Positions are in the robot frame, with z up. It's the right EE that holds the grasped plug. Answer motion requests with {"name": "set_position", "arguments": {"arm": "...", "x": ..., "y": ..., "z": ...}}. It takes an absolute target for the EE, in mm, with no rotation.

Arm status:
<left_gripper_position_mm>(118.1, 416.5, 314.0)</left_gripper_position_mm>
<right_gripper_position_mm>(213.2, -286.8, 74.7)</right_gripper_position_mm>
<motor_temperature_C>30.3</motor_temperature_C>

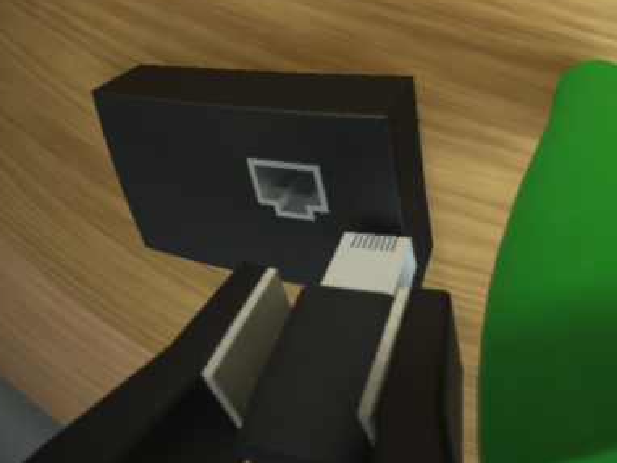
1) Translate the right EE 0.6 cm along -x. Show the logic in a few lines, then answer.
Now at (213.2, -286.8, 74.7)
Move by (-6.0, 0.0, 0.0)
x: 213.2 - 6.0 = 207.2
y: -286.8 + 0.0 = -286.8
z: 74.7 + 0.0 = 74.7
Answer: {"name": "set_position", "arguments": {"arm": "right", "x": 207.2, "y": -286.8, "z": 74.7}}
